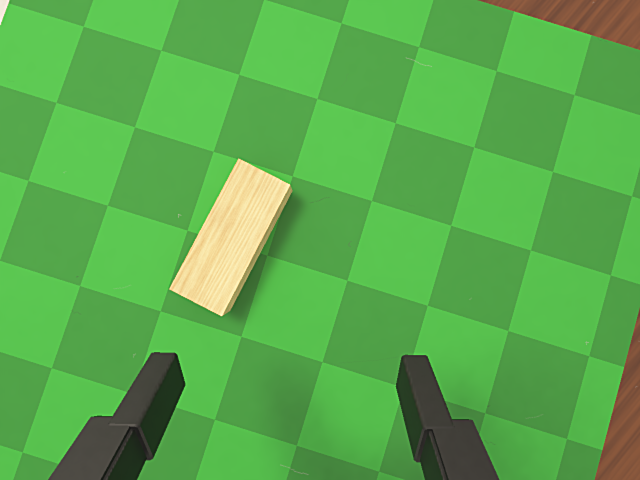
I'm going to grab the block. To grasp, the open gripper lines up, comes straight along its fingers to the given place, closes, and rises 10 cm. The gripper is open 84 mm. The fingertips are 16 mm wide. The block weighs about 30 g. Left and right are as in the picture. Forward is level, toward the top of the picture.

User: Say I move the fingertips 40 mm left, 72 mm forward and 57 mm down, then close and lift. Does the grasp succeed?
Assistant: No.
